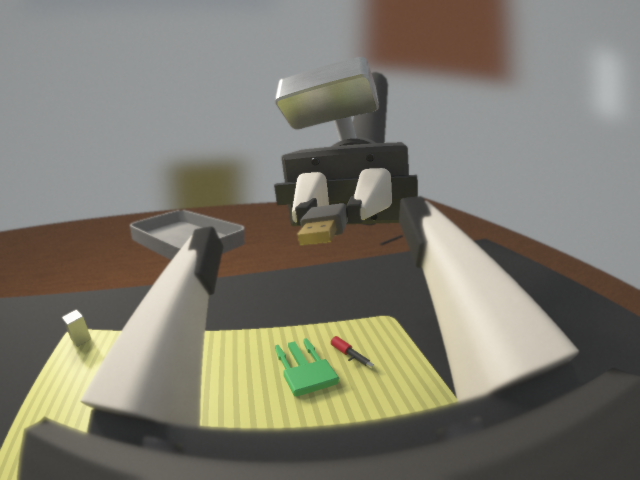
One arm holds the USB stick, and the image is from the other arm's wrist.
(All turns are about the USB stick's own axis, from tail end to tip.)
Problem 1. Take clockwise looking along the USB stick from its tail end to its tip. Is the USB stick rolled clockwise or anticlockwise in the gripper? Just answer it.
Clockwise
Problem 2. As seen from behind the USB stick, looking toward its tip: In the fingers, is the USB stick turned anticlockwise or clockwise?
Clockwise
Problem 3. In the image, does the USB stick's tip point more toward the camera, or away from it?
Toward
